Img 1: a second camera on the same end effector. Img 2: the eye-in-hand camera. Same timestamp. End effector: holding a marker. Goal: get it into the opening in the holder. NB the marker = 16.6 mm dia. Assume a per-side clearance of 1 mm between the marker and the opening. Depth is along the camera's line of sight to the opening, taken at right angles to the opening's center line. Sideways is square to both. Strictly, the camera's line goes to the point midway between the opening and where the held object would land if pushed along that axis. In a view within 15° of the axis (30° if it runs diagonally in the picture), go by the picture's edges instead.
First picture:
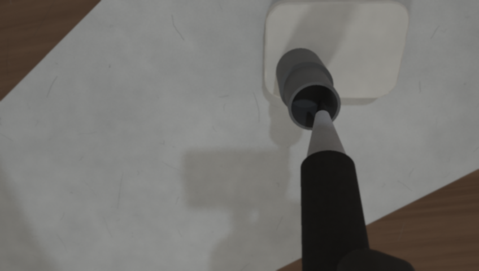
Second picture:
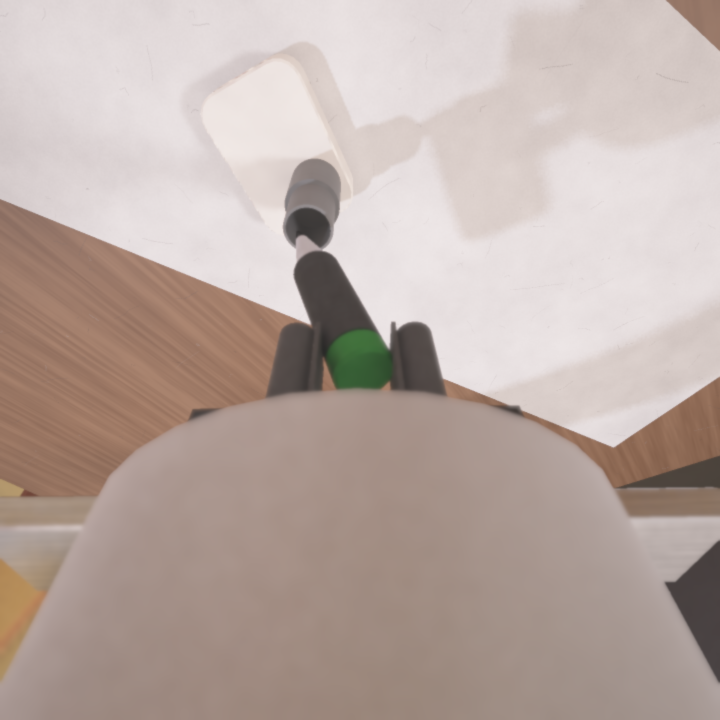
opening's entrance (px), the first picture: [314, 106]
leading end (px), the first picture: [320, 101]
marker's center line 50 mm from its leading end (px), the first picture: [330, 207]
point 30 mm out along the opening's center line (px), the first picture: [329, 141]
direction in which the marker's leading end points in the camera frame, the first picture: [0.12, -0.67, 0.73]
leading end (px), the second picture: [297, 232]
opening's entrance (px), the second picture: [308, 229]
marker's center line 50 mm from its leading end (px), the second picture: [326, 293]
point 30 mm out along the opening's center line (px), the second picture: [301, 265]
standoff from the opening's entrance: 3.0 mm
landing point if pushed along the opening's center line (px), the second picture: [298, 229]
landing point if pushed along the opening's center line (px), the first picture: [319, 98]
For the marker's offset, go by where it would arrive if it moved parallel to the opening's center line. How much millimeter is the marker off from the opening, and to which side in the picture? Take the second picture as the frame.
3.8 mm to the left
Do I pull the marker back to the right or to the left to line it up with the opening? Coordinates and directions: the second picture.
right
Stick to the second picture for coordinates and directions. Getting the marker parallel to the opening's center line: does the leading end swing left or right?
right
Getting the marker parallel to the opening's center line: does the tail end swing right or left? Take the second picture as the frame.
left
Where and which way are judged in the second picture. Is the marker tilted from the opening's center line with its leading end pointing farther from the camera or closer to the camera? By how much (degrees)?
farther, 6°
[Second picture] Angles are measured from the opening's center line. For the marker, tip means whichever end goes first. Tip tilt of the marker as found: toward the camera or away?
As found, the tip is tilted 6° away from the camera.
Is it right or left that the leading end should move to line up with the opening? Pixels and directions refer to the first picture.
left
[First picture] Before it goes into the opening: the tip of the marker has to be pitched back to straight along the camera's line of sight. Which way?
Away from the lens
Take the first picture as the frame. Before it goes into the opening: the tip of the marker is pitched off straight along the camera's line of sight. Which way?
Toward the lens
